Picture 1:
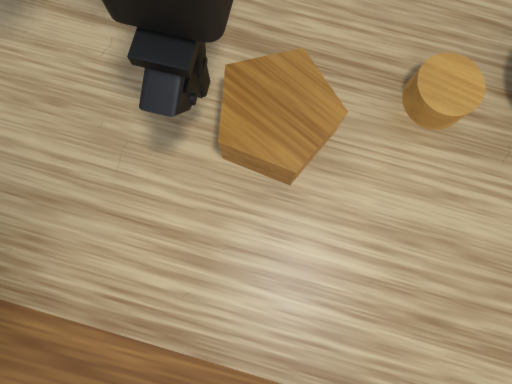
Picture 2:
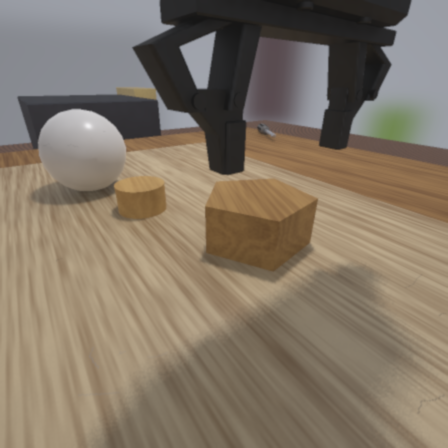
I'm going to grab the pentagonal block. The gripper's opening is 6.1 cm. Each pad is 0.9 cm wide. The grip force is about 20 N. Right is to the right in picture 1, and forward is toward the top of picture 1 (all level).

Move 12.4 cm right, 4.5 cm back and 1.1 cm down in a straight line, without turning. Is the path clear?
Yes
